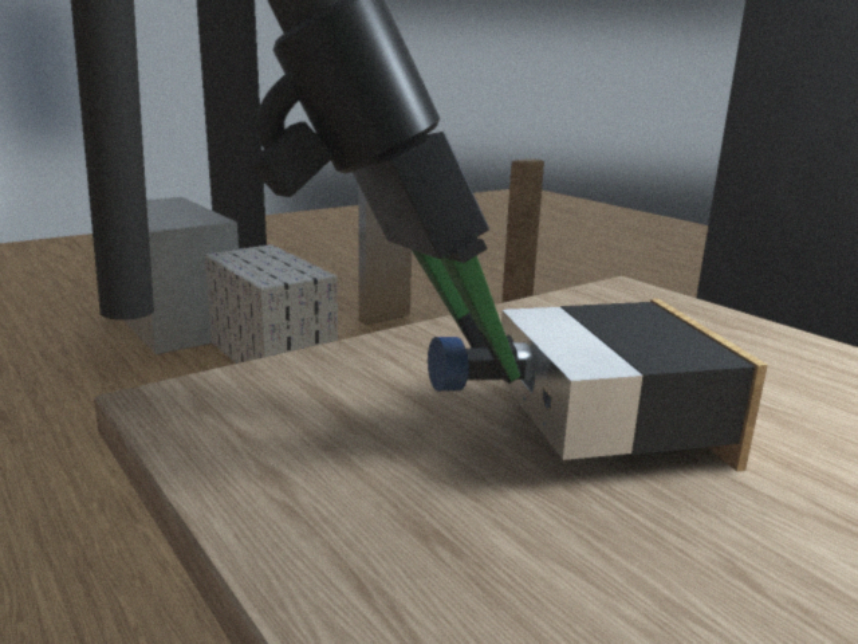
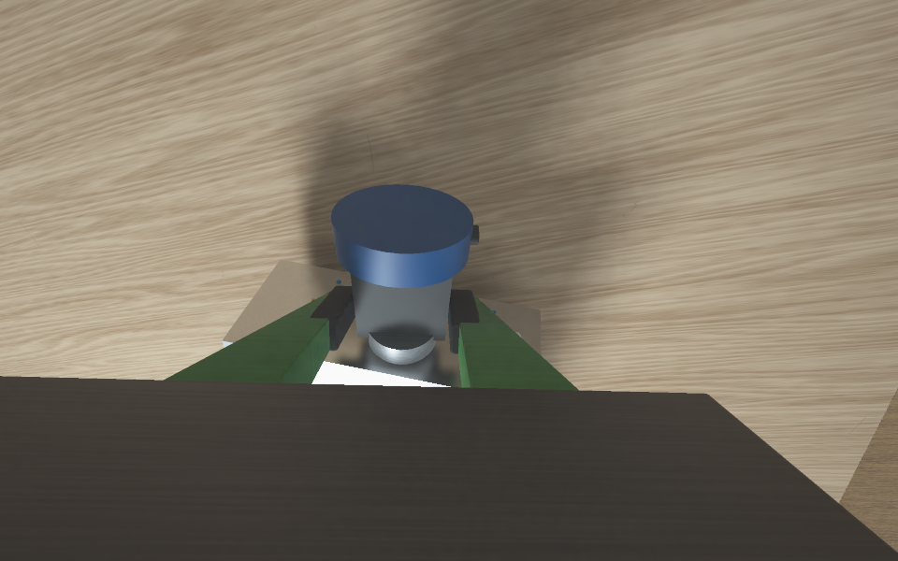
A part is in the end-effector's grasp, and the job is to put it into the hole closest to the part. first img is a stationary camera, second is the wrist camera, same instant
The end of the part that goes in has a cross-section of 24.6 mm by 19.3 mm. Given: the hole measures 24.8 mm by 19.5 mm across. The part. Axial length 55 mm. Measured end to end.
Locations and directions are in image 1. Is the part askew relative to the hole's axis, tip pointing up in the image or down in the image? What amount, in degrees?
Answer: down, 3°
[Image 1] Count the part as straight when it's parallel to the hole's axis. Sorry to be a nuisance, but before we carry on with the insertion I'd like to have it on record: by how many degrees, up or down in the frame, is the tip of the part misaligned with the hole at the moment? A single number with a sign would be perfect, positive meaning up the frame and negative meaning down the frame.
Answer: -3°
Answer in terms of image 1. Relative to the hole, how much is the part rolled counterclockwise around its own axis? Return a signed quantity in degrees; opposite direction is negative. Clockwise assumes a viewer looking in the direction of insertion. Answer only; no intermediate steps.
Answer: 9
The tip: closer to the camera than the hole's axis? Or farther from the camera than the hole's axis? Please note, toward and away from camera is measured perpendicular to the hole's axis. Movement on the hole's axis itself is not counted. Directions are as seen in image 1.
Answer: closer
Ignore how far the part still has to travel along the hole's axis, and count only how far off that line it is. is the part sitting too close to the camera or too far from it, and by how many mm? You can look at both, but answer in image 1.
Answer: too close to the camera, 3 mm
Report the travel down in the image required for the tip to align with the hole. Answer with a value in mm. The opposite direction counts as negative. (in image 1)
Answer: 7
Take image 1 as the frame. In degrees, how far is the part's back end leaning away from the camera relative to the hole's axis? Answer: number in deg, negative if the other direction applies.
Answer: -4
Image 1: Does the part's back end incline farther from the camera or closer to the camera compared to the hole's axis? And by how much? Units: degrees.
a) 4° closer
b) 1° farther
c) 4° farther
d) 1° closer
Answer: a
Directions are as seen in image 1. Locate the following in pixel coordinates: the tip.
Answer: (525, 363)
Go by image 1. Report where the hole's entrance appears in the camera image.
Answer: (526, 375)
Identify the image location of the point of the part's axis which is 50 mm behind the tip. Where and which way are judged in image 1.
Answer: (444, 363)
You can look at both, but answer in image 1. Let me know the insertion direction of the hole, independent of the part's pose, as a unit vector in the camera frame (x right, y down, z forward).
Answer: [0.97, -0.05, 0.22]
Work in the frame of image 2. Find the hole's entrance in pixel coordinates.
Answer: (407, 325)
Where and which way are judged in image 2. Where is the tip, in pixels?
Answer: (402, 337)
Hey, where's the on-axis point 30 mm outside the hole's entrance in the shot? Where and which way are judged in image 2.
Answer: (413, 263)
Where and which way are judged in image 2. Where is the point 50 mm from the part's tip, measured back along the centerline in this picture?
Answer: (403, 229)
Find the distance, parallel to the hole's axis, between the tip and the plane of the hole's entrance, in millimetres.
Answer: 2 mm
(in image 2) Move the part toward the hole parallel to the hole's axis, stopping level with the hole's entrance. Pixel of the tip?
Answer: (402, 339)
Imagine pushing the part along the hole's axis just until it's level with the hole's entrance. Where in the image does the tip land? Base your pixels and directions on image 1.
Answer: (527, 363)
